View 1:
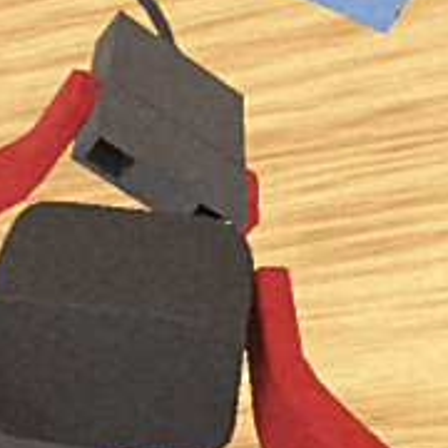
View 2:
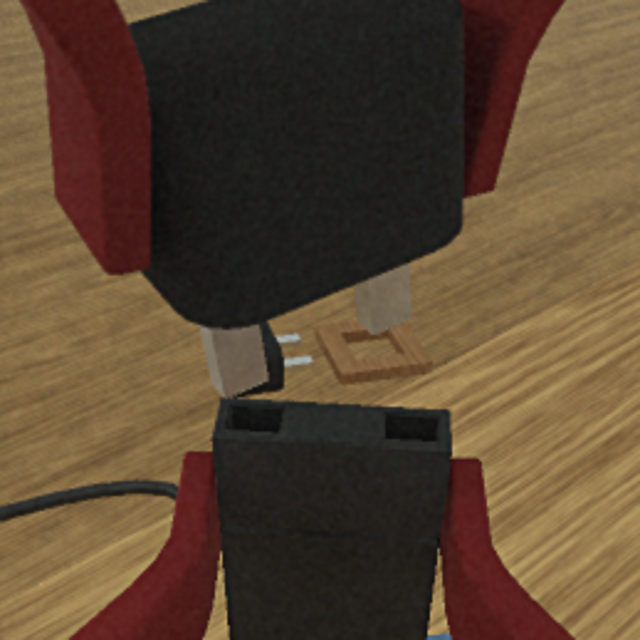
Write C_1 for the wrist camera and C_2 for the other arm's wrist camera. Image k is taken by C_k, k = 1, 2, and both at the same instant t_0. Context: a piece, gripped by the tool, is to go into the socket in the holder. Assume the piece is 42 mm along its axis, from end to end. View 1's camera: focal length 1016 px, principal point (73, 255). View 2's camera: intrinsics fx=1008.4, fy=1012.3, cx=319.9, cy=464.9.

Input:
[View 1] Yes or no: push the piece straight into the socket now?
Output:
No. Tilt the piece's tail end 5° to the right and 3° further from the camera, pivoting on its leading end. Roll it 34° clockwise, as seen from its tail end. Move the piece 2.2 mm to the right and 1.7 mm further from the camera. Then guide it straight in.

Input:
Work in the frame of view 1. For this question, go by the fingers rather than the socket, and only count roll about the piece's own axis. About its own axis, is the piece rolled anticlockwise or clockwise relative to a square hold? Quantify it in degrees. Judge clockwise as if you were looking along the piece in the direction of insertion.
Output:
clockwise, 1°

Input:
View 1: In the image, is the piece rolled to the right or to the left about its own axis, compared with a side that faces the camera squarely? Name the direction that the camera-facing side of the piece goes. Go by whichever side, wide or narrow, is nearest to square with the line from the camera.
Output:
left

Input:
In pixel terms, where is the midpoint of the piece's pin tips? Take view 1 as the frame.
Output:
(144, 220)

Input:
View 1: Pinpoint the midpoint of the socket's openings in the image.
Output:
(159, 192)

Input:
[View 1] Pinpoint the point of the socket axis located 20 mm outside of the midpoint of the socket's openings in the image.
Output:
(154, 260)

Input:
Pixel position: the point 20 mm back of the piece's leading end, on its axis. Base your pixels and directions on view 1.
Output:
(125, 288)

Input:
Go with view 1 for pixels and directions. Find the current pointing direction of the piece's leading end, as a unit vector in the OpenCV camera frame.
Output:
[0.20, -0.55, 0.81]

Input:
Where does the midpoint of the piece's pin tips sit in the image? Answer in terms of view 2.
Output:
(314, 353)

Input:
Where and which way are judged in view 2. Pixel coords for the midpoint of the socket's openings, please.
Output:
(333, 421)

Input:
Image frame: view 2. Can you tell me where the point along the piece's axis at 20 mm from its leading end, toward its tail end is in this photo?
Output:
(297, 217)

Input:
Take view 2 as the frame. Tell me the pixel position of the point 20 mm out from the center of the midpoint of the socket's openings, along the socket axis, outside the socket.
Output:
(336, 302)

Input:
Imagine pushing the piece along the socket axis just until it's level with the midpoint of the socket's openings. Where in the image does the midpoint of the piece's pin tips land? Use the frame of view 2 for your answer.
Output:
(314, 419)

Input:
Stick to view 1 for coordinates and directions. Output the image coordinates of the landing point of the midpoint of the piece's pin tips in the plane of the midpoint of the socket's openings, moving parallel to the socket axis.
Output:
(148, 183)
